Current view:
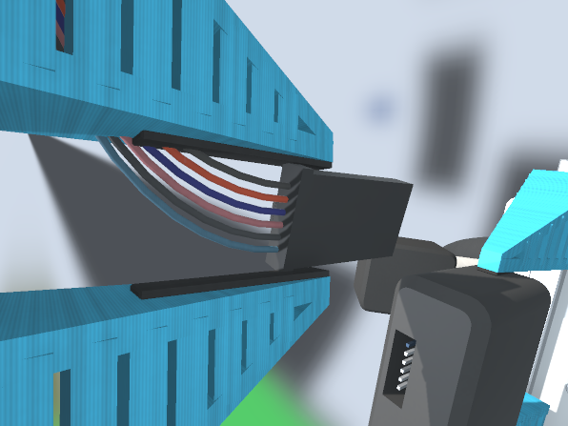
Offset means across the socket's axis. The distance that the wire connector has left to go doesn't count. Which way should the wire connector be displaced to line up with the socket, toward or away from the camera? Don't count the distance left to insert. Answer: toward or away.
away
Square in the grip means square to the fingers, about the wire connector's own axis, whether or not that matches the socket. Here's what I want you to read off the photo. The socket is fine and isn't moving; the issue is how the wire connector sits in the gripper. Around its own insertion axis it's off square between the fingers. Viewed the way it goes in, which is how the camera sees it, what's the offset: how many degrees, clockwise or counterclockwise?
18 degrees clockwise
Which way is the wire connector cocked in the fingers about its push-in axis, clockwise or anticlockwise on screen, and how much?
clockwise, 18°
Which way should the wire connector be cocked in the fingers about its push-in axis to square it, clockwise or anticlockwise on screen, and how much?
anticlockwise, 18°
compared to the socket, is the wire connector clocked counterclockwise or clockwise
clockwise
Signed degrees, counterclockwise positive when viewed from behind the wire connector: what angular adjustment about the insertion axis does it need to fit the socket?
+7
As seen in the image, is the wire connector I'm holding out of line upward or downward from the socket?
upward
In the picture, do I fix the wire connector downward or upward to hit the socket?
Fix it downward in the picture.
